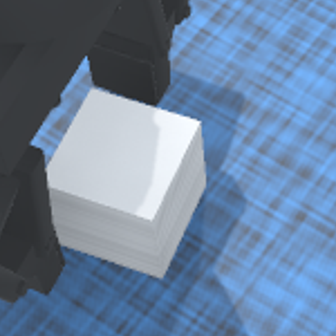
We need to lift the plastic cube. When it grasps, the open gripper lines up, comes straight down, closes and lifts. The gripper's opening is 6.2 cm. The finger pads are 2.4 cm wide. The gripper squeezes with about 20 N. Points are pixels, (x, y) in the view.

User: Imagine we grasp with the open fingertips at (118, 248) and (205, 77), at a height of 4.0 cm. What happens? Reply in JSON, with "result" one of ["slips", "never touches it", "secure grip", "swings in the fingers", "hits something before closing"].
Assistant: {"result": "never touches it"}
